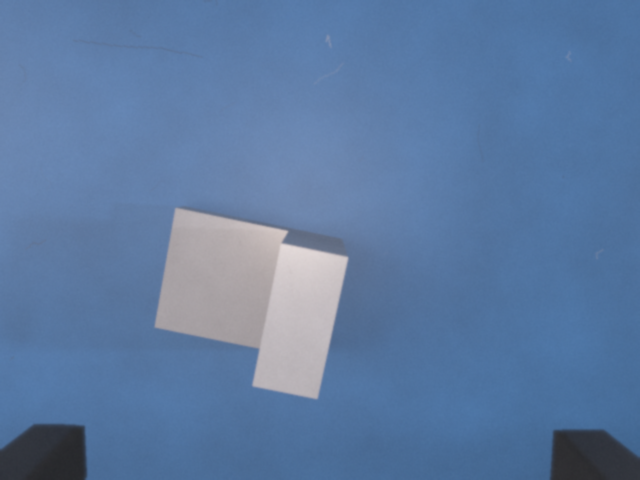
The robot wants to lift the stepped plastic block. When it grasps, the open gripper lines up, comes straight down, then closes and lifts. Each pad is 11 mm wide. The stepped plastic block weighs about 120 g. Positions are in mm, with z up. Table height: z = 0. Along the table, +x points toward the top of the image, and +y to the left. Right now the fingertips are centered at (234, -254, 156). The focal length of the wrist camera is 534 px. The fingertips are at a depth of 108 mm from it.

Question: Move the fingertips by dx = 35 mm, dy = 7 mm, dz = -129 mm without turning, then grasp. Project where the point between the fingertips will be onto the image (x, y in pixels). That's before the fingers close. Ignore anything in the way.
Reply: (303, 224)

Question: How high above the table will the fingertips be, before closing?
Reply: 27 mm

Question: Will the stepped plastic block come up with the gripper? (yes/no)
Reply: no
